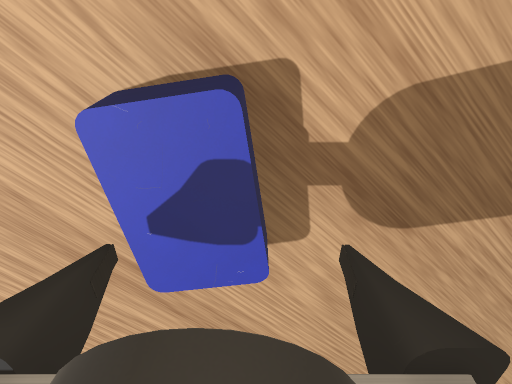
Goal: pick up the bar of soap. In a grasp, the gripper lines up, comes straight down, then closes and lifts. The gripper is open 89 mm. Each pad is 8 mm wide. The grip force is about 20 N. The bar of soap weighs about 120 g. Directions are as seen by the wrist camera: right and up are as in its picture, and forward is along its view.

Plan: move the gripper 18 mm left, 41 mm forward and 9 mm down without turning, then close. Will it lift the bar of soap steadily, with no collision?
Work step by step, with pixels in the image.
Open fingertips: (117, 254) and (285, 254)
Their height above the table: 11 mm
Way in: clear.
The fingers overlap it by 17 mm from their tips.
Width at the pads: 60 mm
Once gripped, the pads press on it about 5° from head-on.
Weight: about 120 g
Center of mass: (191, 194), 40 mm horizontally from the middle of where it's gripped
The pads can hold that.
Answer: Yes.

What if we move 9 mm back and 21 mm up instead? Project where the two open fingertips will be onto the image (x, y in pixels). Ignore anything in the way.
(104, 198) and (347, 199)

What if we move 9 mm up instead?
(116, 229) and (340, 229)

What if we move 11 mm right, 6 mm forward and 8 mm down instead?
(150, 268) and (363, 269)

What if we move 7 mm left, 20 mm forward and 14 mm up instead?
(120, 213) and (313, 214)

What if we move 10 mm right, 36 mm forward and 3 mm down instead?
(167, 244) and (340, 244)

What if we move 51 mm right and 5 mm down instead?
(244, 263) and (468, 264)

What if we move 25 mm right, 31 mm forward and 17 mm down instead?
(194, 272) and (372, 273)
